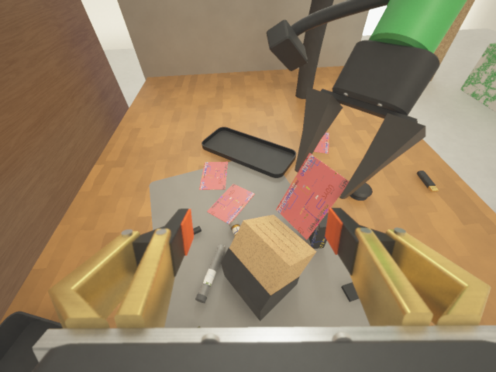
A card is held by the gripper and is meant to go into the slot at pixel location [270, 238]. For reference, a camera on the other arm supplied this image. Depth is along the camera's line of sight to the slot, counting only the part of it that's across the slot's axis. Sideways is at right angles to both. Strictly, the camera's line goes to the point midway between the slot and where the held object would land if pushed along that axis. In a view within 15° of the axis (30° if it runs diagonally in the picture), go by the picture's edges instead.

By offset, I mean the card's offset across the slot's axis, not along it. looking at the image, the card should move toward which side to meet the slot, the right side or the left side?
the left side

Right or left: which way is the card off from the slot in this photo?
It's off to the right.

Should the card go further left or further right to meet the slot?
left

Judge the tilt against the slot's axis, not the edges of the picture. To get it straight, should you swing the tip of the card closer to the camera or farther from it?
closer

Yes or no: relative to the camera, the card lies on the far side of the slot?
Yes

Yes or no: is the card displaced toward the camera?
No
